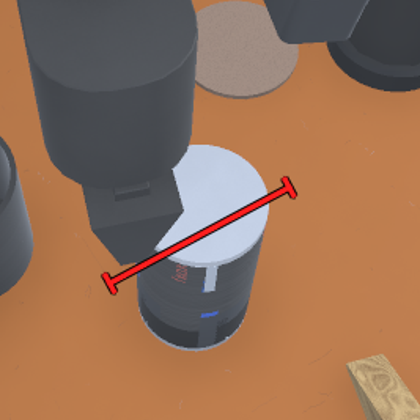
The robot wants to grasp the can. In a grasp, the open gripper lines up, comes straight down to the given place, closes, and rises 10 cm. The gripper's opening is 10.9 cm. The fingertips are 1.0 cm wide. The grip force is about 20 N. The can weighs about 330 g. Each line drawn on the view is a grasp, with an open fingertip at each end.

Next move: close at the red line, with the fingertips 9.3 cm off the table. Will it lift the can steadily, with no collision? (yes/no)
yes
